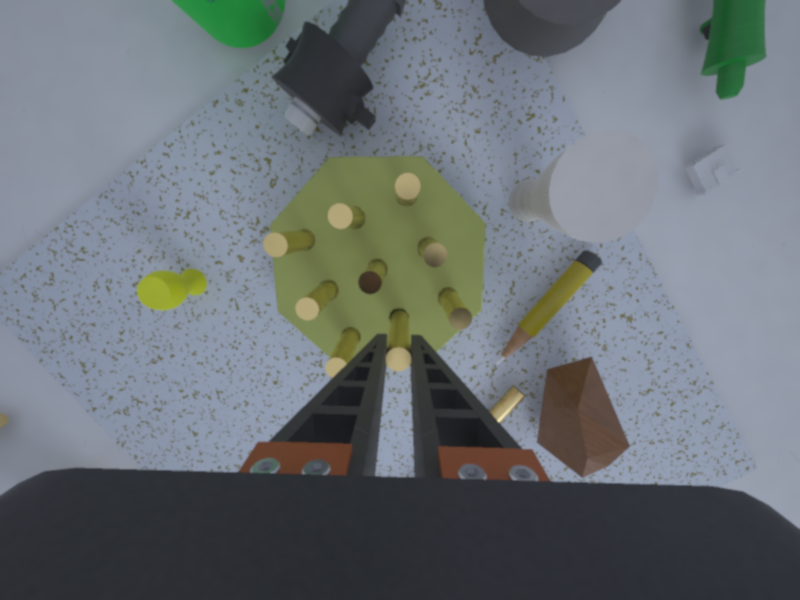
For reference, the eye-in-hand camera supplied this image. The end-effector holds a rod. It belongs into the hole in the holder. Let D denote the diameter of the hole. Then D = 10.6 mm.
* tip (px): (399, 319)
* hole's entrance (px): (398, 317)
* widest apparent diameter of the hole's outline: 18 px
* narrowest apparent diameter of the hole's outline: 18 px
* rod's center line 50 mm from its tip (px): (398, 350)
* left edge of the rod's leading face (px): (390, 318)
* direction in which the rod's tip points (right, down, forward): [0.01, -0.22, 0.98]
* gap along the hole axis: 0.1 mm
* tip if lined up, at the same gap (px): (398, 317)
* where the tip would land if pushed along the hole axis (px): (399, 319)
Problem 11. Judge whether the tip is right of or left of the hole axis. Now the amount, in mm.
right, 0.7 mm
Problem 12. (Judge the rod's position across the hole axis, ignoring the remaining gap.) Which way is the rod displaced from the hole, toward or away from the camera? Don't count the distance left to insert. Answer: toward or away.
away
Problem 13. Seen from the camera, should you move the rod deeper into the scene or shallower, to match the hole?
Shallower
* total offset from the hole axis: 1.2 mm
